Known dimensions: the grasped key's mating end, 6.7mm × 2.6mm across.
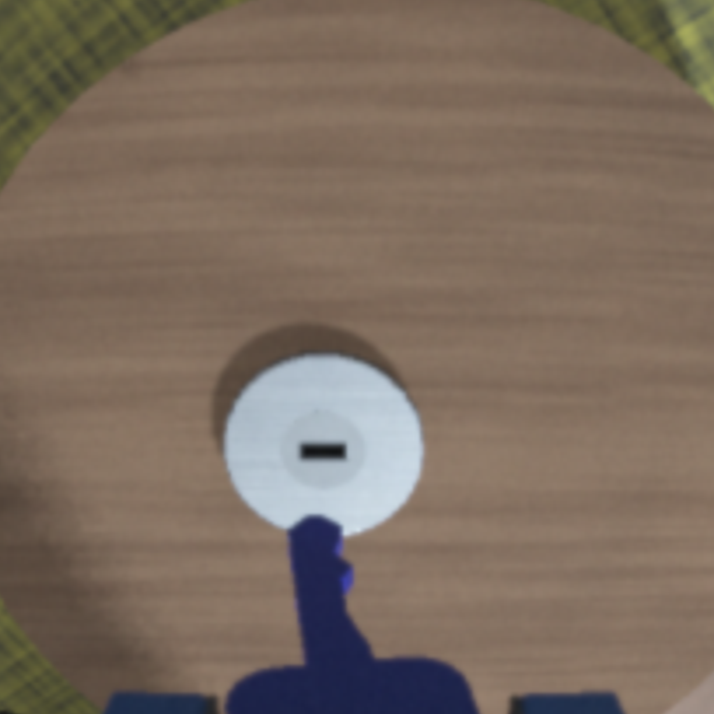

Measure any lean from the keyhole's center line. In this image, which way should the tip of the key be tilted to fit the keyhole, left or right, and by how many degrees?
Right, 8 degrees

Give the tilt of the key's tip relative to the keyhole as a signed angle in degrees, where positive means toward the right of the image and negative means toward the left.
-8°

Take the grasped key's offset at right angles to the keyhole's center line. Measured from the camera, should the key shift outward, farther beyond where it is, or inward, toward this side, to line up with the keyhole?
Outward

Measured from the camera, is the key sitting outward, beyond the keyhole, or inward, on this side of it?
Inward

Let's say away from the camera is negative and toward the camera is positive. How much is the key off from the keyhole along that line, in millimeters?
+4 mm
